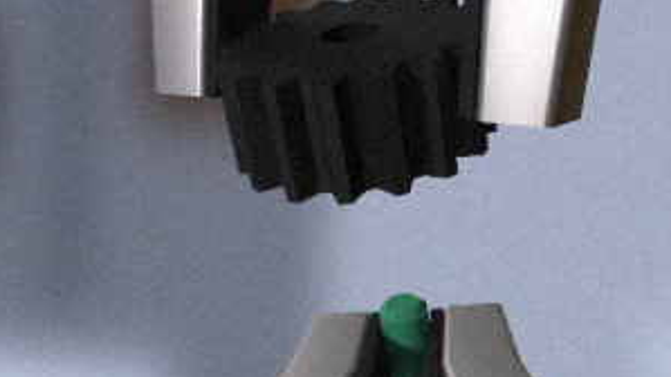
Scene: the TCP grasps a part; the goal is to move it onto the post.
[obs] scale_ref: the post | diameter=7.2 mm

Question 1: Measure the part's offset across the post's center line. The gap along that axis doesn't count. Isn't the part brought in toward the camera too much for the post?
Yes

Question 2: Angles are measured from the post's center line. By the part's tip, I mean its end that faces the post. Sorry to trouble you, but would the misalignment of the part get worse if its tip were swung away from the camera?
Yes

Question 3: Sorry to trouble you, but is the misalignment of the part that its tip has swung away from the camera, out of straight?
Yes

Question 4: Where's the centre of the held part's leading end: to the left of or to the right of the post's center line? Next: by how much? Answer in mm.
Left, 1.8 mm

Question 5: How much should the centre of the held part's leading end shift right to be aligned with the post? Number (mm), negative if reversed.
1.8

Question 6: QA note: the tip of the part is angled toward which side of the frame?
Right

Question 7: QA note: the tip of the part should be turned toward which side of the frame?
Left
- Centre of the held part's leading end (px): [366, 138]
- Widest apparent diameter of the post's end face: 34 px
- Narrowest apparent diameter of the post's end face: 18 px
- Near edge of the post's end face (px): [403, 311]
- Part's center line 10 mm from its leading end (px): [354, 65]
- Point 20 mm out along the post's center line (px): [385, 179]
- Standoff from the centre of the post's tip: 28.0 mm
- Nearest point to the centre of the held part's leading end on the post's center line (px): [378, 125]
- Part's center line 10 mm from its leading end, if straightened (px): [357, 64]
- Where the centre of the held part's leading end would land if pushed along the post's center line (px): [392, 319]
